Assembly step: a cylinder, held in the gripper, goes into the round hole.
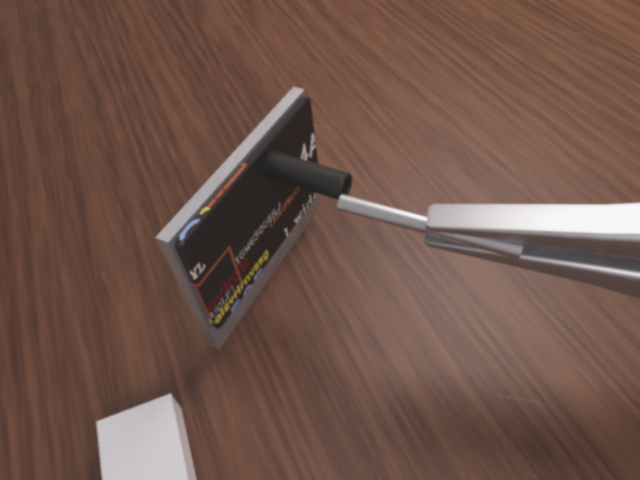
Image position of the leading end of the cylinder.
[340, 202]
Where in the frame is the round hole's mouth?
[346, 187]
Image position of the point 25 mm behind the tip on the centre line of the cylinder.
[397, 217]
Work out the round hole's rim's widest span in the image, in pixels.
19
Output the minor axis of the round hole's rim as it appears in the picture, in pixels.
7
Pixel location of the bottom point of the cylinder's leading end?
[338, 210]
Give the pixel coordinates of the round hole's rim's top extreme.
[349, 178]
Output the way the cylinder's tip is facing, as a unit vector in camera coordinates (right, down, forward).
[-0.91, -0.27, 0.32]
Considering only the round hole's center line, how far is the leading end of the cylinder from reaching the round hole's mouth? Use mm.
1.8 mm
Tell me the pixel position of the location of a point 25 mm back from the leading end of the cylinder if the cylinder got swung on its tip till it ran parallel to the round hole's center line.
[396, 219]
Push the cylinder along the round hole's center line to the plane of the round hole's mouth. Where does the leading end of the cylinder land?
[337, 200]
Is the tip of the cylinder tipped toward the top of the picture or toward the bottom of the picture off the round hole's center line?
down
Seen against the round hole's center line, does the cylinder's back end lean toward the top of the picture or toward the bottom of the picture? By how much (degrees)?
3° up
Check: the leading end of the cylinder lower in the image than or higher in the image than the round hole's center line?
lower
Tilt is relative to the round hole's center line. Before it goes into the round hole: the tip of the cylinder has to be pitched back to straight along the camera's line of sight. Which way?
Away from the lens
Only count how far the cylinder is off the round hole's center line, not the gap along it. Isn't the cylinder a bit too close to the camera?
Yes
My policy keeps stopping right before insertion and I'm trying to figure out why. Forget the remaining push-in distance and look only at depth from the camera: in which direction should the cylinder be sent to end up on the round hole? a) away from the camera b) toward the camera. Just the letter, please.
a
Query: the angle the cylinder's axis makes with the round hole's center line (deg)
3
